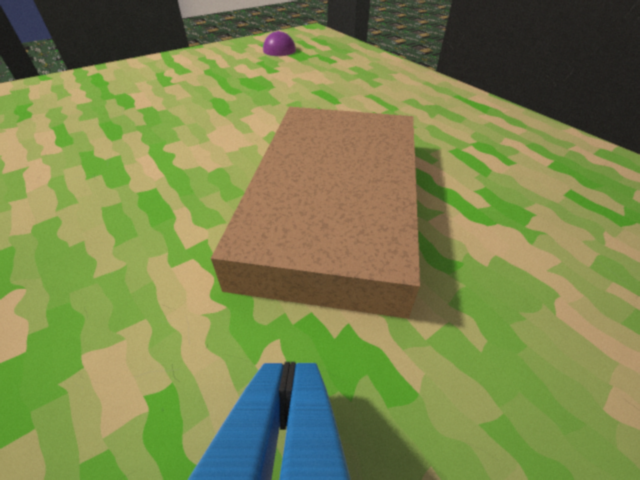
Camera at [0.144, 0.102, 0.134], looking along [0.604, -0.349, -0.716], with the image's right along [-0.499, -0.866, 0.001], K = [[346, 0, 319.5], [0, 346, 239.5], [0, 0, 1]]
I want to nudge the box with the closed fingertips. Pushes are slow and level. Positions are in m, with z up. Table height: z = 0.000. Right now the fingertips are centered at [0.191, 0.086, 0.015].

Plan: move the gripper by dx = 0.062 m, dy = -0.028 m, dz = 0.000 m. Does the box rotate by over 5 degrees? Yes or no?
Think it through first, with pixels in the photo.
The push goes from [290, 378] to [284, 239].
In the photo, it goes mostly up.
The center of mass is at [335, 188].
The push's line passes left of the center of mass.
Pushing up, left of the center of mass, turns it clockwise.
Answer: Yes

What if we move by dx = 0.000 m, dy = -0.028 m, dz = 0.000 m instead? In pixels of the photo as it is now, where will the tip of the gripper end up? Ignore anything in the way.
[357, 341]

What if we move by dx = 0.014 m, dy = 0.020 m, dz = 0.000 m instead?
[223, 373]

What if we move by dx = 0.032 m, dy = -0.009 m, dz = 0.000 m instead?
[275, 300]

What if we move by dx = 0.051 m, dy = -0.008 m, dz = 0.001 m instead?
[254, 270]

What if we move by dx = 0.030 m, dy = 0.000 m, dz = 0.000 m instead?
[256, 313]

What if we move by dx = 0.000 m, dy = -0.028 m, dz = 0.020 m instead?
[362, 313]
